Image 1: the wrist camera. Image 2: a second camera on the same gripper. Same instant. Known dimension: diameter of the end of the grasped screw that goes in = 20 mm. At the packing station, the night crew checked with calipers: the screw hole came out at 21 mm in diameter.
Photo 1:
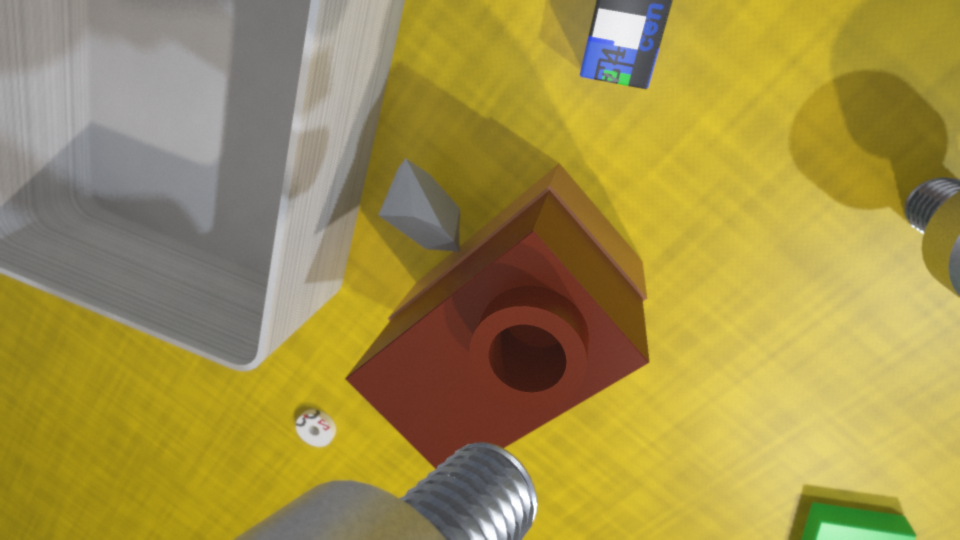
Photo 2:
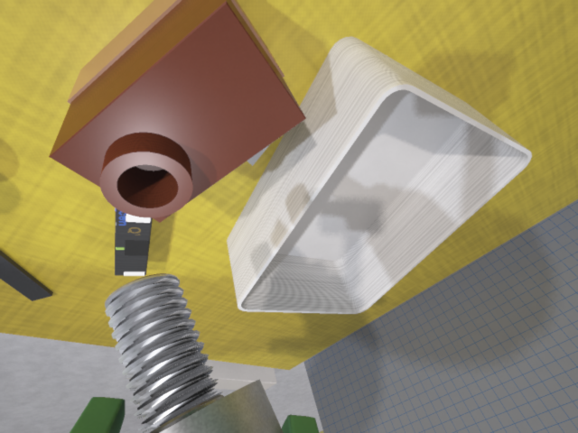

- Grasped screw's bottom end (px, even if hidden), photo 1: (492, 488)
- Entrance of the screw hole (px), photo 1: (526, 359)
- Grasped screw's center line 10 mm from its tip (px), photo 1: (466, 515)
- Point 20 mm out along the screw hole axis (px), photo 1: (514, 404)
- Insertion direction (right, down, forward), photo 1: [0.22, -0.38, 0.90]
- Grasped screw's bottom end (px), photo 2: (143, 291)
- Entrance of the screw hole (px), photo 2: (148, 187)
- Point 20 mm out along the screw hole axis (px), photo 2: (146, 226)
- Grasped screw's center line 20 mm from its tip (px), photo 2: (166, 360)
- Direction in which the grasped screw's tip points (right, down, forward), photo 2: [-0.47, -0.79, 0.40]
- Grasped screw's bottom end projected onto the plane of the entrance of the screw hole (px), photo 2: (148, 185)
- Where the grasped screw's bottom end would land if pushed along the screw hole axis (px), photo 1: (526, 362)

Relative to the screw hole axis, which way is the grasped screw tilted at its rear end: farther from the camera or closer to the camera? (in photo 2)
Farther

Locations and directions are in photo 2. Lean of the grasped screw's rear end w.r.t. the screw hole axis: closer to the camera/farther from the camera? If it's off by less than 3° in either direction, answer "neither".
Farther

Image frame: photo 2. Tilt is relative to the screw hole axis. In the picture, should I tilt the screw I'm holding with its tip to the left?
No

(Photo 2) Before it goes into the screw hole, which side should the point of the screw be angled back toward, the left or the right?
It should be angled back toward the right.

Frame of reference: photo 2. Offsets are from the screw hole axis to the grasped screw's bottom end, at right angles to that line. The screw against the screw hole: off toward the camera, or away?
toward the camera

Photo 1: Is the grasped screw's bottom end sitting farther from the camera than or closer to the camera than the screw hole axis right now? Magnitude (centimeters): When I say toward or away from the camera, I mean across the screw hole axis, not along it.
0.10 cm farther

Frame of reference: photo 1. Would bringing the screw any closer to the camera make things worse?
No
